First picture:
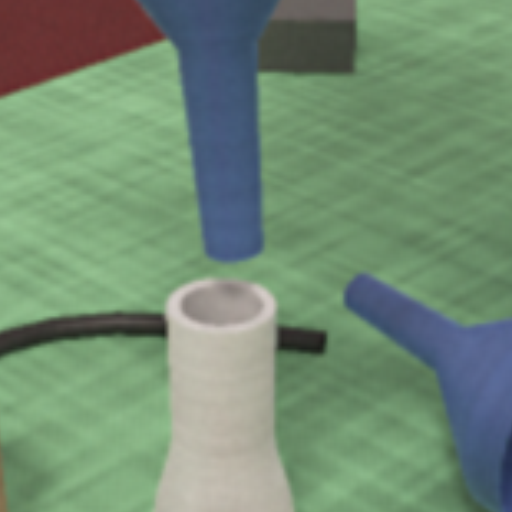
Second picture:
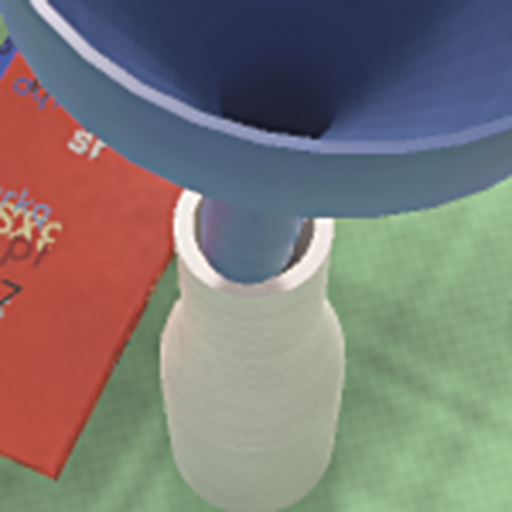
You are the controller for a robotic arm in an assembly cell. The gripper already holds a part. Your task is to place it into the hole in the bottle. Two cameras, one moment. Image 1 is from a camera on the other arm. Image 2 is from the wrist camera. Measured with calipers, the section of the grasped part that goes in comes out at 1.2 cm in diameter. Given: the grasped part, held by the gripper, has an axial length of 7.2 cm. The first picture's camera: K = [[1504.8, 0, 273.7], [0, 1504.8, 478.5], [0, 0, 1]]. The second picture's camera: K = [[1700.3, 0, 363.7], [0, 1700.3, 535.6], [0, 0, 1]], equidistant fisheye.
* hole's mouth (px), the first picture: (221, 304)
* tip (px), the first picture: (234, 248)
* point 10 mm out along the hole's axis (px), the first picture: (220, 248)
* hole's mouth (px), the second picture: (253, 224)
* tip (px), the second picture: (246, 241)
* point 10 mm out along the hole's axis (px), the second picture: (254, 184)
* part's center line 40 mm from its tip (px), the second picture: (287, 58)
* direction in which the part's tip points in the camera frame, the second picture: [-0.15, 0.22, 0.97]
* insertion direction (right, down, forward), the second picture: [-0.06, 0.24, 0.97]
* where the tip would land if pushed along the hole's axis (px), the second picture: (246, 269)
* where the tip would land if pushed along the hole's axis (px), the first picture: (234, 289)

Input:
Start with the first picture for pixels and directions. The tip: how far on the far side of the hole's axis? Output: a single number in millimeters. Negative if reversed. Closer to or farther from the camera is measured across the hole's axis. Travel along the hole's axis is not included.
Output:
5.0

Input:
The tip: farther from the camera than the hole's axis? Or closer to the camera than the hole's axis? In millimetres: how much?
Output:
farther, 5.0 mm

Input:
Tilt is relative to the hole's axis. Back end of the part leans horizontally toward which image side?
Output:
Left

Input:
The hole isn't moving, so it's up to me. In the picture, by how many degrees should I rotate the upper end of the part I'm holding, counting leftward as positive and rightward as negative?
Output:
-4°
